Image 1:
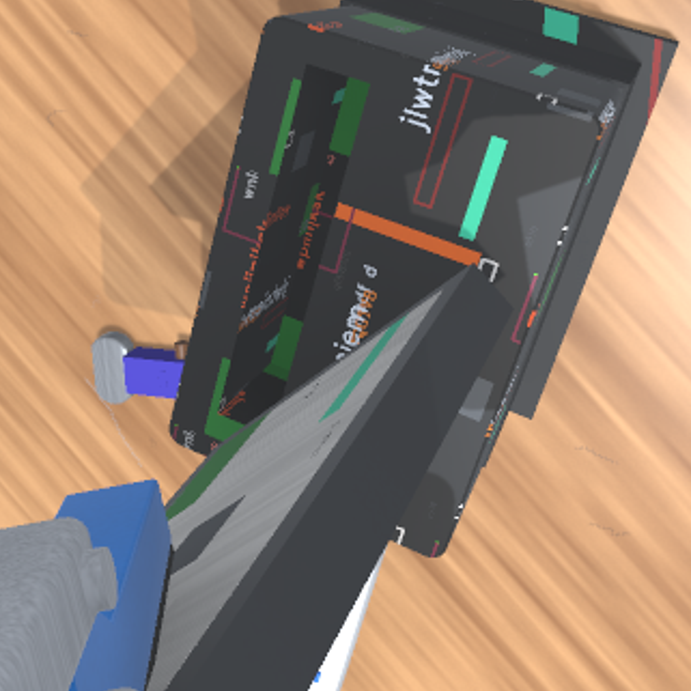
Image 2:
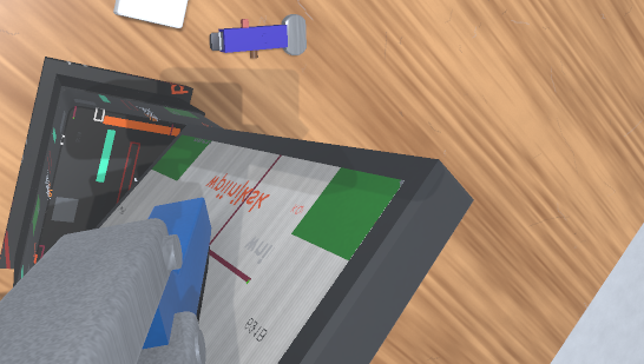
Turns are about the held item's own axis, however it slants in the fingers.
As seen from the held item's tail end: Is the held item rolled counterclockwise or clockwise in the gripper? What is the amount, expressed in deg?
Counterclockwise, 31 deg
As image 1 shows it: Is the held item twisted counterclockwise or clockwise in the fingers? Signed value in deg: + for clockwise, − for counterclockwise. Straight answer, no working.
-31
